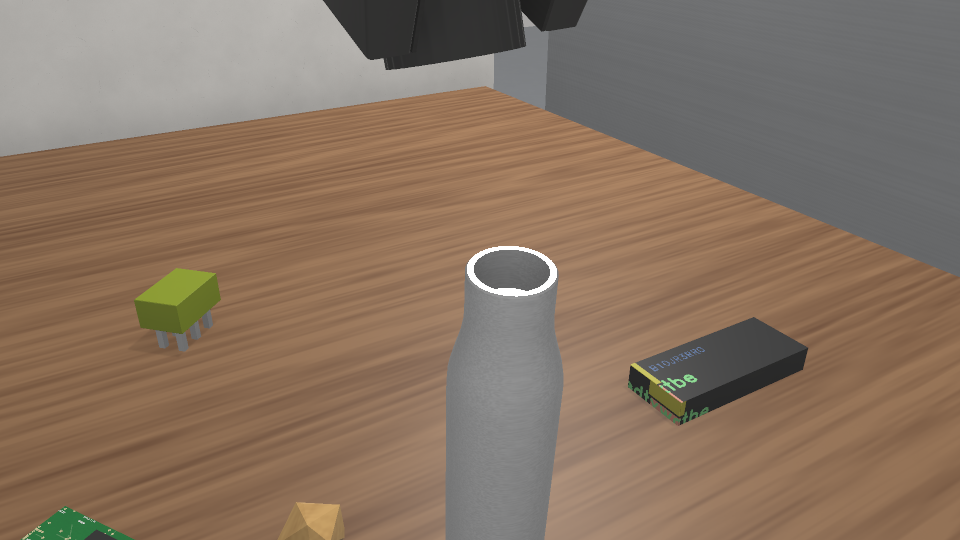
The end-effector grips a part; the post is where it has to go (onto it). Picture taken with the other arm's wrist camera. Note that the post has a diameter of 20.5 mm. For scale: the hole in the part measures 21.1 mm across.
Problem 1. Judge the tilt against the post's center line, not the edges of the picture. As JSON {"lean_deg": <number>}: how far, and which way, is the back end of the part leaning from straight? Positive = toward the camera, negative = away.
{"lean_deg": -15.5}
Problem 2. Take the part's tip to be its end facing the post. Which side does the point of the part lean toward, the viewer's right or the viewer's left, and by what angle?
The viewer's right, 11.2°
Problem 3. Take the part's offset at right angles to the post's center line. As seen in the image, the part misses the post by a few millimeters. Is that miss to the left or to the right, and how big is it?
To the left, 13 mm
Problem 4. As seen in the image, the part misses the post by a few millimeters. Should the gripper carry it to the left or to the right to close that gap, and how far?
To the right, 13 mm
